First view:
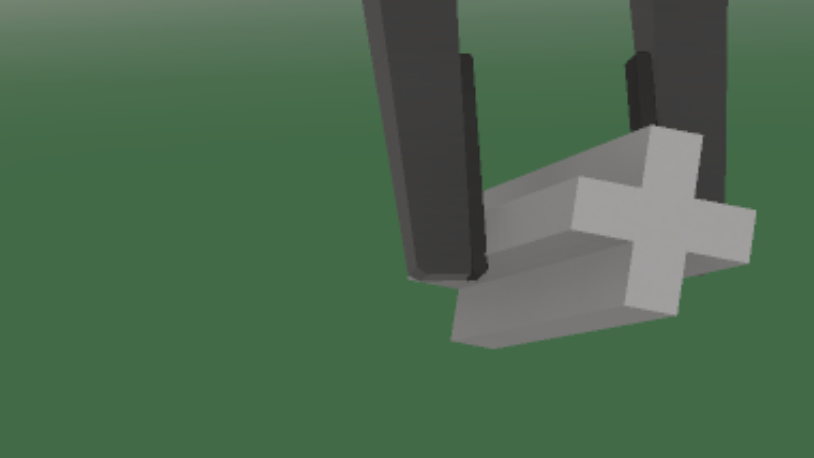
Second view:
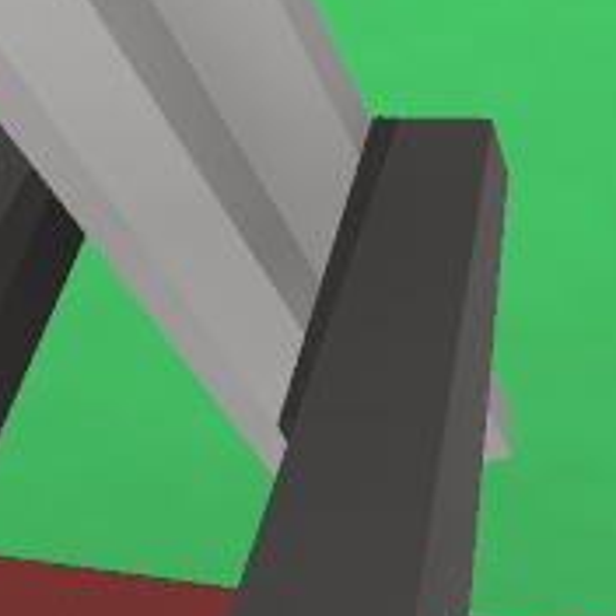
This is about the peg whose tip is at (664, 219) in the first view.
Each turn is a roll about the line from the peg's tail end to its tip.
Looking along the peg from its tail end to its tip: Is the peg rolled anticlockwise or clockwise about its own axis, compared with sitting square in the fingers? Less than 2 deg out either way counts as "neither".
Anticlockwise

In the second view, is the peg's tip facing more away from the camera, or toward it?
Away

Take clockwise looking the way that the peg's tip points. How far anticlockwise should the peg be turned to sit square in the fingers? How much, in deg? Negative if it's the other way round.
-12

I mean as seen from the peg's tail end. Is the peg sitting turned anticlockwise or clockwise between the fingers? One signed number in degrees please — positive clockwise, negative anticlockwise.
-12
